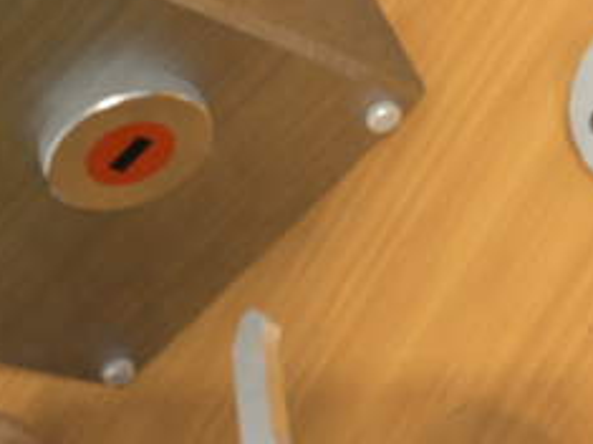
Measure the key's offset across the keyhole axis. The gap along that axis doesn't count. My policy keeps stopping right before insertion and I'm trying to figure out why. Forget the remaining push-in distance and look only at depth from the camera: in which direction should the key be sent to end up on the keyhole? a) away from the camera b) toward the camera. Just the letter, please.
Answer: a
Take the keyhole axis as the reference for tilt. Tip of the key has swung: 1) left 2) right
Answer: 2
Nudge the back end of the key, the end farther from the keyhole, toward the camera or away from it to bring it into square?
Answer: Away from it
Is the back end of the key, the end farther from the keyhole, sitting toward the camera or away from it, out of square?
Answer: Toward the camera
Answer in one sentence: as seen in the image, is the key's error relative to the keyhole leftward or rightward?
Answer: Its error is rightward.
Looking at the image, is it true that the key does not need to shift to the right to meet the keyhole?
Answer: Yes
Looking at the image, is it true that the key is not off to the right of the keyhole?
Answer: No
